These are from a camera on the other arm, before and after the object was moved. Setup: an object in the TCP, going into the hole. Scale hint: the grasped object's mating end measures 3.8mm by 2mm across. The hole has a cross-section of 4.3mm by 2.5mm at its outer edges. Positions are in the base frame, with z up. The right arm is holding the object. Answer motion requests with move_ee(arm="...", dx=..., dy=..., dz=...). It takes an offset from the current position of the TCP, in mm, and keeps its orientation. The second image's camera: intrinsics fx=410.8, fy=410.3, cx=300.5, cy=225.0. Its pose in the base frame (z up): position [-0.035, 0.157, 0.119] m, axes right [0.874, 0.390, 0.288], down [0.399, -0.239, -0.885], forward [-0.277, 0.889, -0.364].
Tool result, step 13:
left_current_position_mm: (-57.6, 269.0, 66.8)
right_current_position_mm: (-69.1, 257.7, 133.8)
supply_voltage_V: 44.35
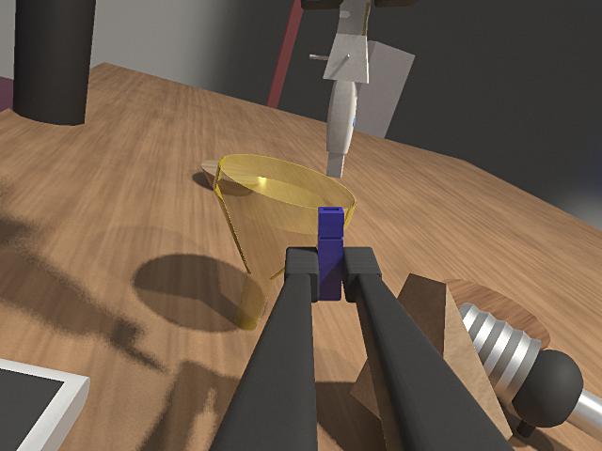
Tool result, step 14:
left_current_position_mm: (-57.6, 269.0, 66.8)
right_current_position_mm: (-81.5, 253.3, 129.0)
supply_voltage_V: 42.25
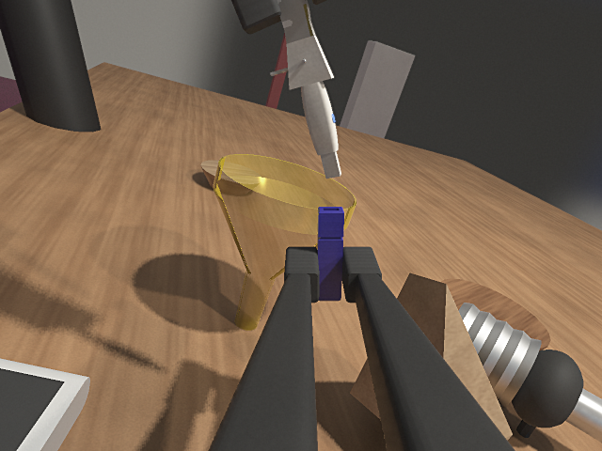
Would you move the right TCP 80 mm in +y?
move_ee(arm="right", dx=0.0, dy=80.0, dz=0.0)
